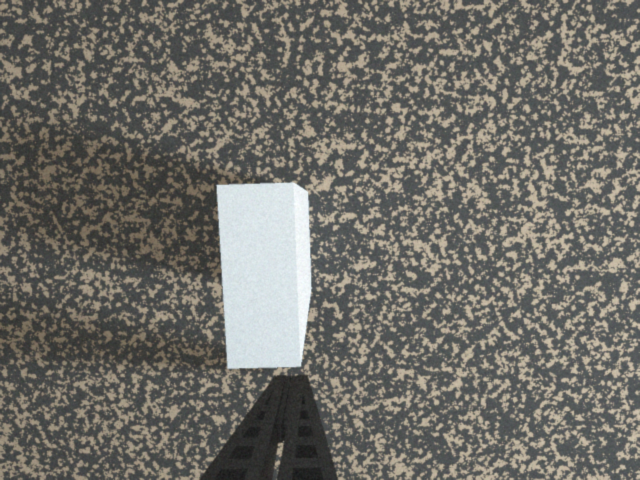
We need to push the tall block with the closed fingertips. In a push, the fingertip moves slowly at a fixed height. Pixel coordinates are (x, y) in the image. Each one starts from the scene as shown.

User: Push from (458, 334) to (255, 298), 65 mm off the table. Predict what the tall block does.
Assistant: It starts to tip over.

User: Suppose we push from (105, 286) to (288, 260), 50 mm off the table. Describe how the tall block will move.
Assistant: It starts to tip over.

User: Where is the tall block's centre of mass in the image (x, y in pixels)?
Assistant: (279, 254)
